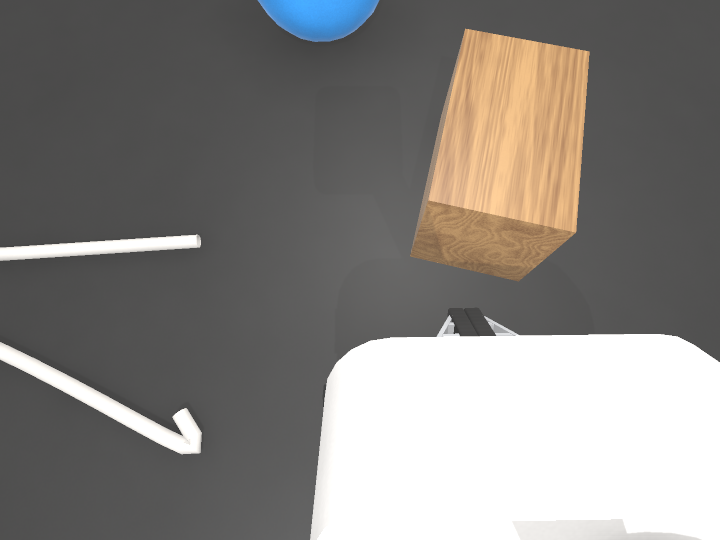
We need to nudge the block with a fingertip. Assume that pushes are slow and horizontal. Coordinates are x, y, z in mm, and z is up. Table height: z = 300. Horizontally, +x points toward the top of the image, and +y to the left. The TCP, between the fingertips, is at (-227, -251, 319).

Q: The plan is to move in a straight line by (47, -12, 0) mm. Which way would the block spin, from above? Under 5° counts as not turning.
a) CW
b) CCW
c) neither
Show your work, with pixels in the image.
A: The push goes from (461, 325) to (479, 221).
In the image, it goes mostly up.
The center of mass is at (493, 161). Projected to the push's height, it's at (488, 170).
The push's line passes through the center of mass.
Pushing up, through the center of mass, slides it with almost no turn.
Answer: c

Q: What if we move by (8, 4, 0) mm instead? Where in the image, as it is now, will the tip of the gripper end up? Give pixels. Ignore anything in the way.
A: (451, 307)

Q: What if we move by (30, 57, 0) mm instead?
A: (321, 256)

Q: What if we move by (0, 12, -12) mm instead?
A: (427, 331)
